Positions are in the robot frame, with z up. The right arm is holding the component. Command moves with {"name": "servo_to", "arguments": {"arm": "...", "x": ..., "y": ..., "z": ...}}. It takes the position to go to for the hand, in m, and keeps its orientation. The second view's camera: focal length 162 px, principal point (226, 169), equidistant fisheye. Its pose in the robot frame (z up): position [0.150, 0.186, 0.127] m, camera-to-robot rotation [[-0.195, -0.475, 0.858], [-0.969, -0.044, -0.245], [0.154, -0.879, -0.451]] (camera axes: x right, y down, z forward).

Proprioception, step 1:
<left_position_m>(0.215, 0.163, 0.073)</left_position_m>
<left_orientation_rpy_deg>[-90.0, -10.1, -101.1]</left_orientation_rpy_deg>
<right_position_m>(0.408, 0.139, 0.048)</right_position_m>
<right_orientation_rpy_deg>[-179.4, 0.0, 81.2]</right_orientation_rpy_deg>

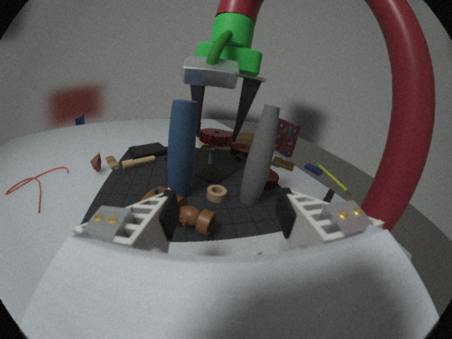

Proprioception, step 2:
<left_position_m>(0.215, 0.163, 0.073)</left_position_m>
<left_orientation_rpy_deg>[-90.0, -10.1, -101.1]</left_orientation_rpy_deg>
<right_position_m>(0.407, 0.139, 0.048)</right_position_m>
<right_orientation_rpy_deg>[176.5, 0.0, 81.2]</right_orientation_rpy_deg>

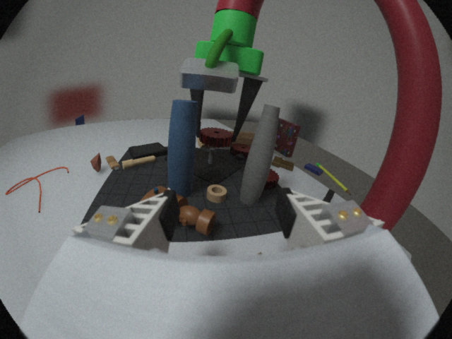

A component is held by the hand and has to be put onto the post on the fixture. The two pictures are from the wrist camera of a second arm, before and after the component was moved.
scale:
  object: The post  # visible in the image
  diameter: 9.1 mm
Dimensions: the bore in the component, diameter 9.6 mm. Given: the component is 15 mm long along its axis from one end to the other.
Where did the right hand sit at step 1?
(0.408, 0.139, 0.048)
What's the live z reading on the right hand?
0.048
